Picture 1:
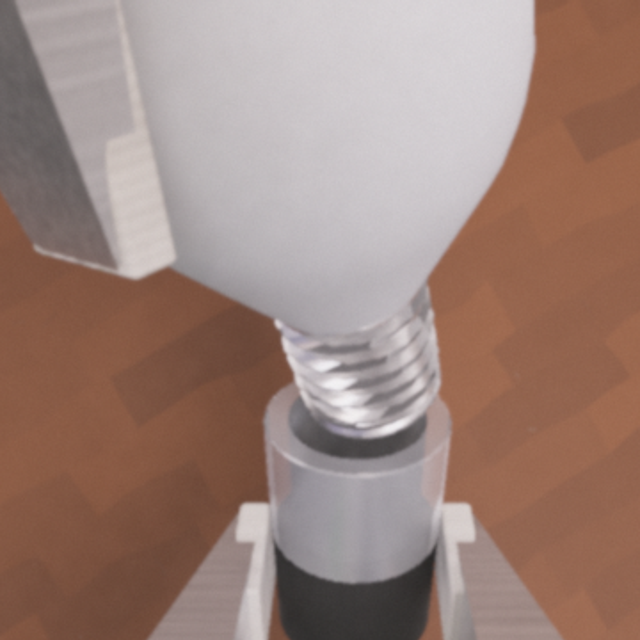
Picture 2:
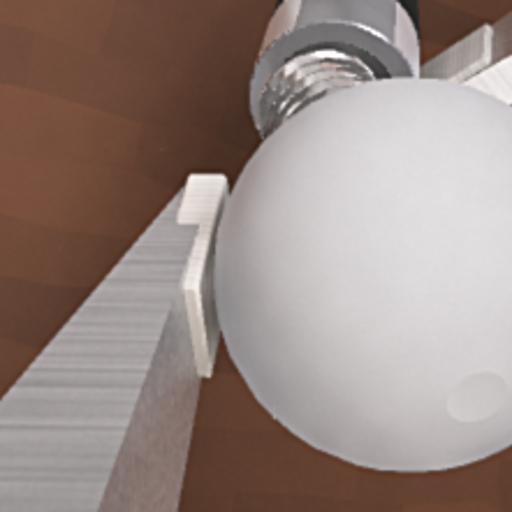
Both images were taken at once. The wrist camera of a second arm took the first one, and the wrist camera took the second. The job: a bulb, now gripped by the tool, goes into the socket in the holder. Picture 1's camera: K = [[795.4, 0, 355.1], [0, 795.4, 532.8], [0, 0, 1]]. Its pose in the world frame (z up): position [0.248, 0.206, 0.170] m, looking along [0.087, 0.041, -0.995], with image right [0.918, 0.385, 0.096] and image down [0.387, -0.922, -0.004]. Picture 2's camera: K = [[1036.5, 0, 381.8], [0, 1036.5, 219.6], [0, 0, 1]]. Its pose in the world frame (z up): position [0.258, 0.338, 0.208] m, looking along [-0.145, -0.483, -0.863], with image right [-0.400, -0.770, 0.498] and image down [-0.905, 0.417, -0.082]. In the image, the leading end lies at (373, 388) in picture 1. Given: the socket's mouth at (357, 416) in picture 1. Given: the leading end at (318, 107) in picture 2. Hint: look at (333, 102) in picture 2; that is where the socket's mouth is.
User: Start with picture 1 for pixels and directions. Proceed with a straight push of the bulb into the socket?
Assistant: No. Swing the bulb's tail end 11.6° to the right and 13.7° away from the viewer, pivoting on its leading end. Shift the bulb 2.7 mm to the left and 1.3 mm toward the viewer. Then slide it straight in.
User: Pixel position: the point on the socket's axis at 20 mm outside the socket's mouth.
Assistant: (359, 320)
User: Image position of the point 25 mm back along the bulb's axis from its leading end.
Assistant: (345, 280)
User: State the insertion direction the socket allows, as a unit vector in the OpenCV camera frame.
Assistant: [-0.01, 0.73, 0.68]
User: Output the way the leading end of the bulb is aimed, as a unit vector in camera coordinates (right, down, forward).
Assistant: [0.19, 0.54, 0.82]
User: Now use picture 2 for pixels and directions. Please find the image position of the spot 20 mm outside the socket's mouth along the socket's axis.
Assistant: (326, 146)
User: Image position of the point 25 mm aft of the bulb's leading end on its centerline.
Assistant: (350, 165)
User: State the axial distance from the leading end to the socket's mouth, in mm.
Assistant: 5.5
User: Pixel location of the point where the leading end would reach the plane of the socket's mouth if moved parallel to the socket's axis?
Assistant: (320, 95)
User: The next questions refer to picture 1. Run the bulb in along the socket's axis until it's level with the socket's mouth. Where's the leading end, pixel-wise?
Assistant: (372, 413)
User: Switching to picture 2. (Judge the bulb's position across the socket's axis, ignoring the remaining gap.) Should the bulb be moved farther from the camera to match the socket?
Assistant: Yes
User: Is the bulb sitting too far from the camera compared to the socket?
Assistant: No
